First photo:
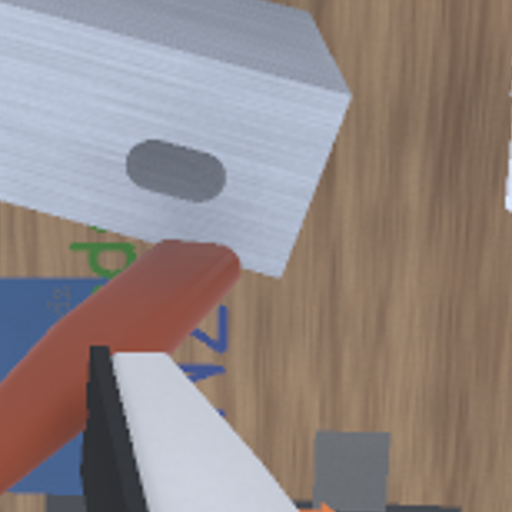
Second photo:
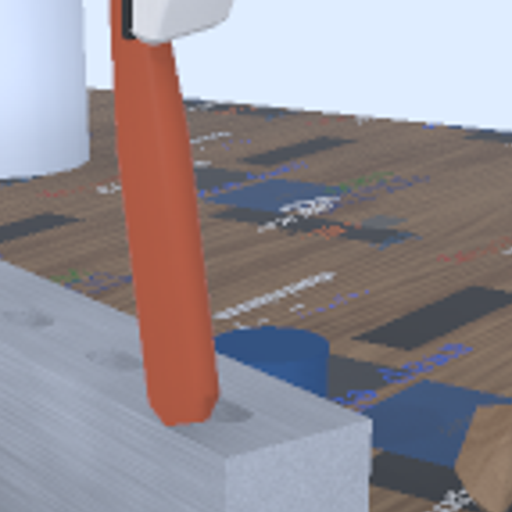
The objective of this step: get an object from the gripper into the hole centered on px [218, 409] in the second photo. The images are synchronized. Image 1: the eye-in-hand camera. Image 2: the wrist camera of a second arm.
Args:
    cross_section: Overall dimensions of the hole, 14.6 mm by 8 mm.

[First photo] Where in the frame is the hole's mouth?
(175, 171)

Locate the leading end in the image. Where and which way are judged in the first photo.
(201, 257)

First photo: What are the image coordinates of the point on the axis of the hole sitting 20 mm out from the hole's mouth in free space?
(180, 231)

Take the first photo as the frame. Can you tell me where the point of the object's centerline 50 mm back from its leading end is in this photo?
(84, 366)

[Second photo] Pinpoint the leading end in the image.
(186, 423)

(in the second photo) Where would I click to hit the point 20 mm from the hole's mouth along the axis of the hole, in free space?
(217, 294)

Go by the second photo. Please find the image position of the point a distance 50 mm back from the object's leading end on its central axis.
(148, 110)

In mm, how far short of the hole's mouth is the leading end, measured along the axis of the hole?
2 mm

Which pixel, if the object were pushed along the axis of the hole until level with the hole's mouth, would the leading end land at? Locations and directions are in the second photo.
(187, 435)

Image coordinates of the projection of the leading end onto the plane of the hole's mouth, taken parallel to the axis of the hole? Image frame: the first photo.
(200, 251)

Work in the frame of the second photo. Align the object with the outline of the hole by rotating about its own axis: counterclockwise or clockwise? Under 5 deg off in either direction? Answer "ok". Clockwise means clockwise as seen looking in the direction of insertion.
Clockwise

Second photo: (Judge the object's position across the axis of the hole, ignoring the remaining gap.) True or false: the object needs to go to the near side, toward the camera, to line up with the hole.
False

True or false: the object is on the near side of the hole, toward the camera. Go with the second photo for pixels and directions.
True

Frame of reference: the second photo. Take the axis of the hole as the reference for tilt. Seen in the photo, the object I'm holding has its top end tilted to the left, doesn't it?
Yes

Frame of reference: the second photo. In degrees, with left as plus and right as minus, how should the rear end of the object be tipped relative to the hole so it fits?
-6°

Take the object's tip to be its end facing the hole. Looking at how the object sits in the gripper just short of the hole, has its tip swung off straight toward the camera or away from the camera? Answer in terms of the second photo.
Its tip has swung 21° toward the camera.

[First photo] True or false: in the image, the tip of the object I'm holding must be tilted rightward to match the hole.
False

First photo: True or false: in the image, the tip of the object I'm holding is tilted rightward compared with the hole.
True
